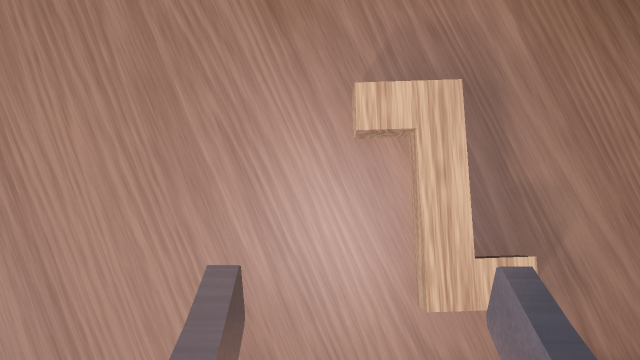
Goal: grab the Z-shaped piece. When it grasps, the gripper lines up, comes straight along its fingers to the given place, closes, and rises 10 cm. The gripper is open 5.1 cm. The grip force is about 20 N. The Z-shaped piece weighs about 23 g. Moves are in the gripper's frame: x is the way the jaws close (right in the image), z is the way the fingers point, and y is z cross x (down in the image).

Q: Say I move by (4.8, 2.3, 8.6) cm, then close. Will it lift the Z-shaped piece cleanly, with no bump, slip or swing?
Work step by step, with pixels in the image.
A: Open fingertips: (403, 187) and (536, 187)
Their height above the table: 0.7 cm
Way in: clear.
The fingers overlap it by 1.6 cm from their tips.
Width at the pads: 1.7 cm
Once gripped, the pads press on it head-on.
Weight: about 23 g
Center of mass: (439, 194)
The pads can hold that.
Answer: Yes

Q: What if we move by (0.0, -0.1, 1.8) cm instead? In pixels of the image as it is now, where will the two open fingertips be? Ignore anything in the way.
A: (253, 236) and (469, 237)

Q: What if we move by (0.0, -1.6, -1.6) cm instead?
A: (223, 279) and (537, 280)
